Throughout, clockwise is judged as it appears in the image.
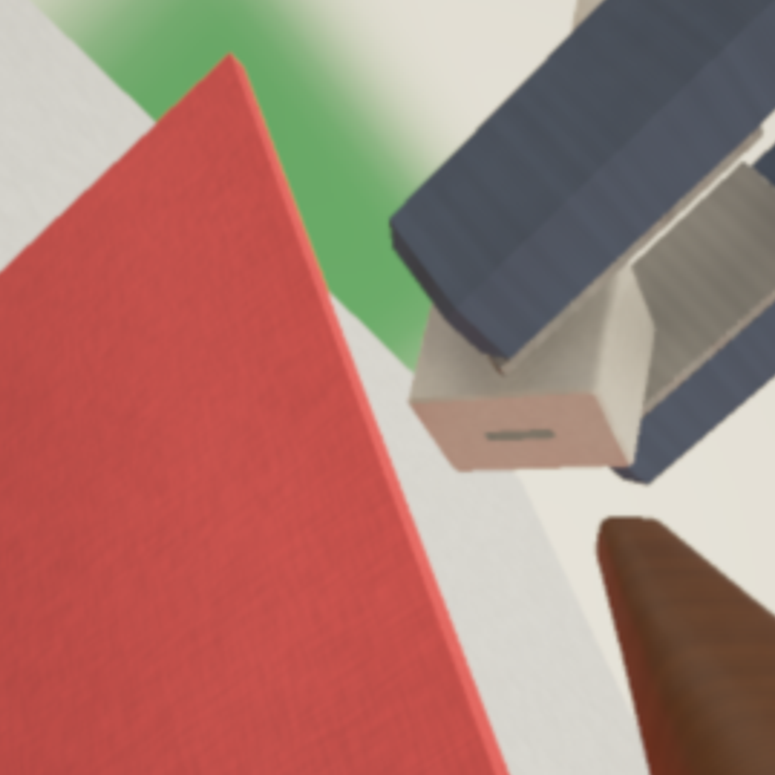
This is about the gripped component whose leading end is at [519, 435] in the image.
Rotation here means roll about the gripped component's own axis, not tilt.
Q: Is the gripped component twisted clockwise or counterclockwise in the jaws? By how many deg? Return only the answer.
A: Clockwise, 12°
